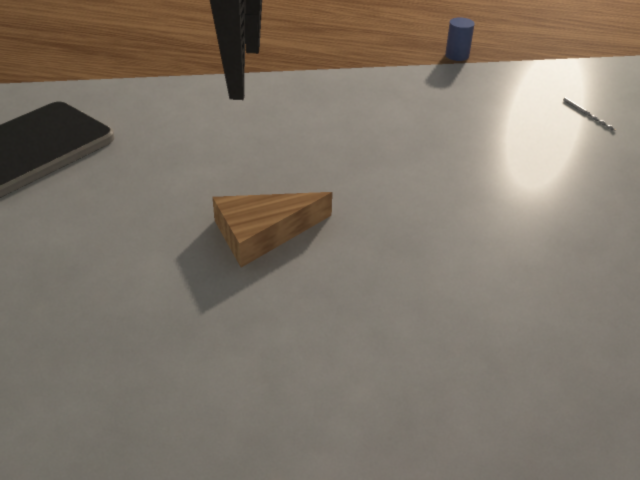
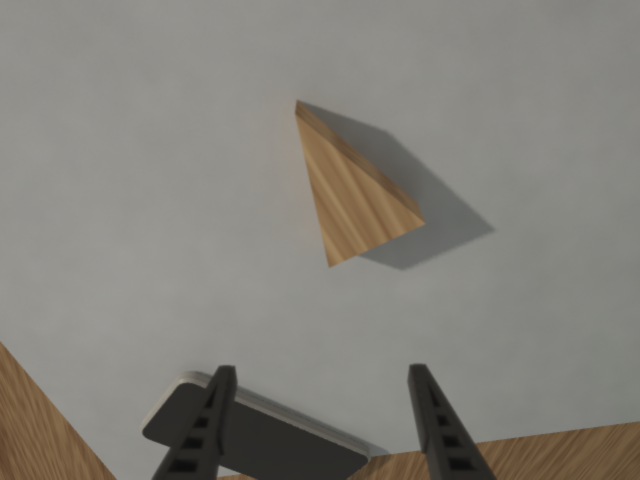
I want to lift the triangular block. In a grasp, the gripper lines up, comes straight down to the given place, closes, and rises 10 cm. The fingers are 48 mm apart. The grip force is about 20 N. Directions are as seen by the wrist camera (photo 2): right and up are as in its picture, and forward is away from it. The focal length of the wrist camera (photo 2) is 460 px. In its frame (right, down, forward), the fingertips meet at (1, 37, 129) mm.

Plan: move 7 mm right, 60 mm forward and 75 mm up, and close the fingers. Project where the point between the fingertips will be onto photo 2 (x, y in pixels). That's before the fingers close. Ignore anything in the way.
(337, 147)

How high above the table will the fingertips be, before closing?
7 mm

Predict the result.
It's held firmly, and lifts cleanly.
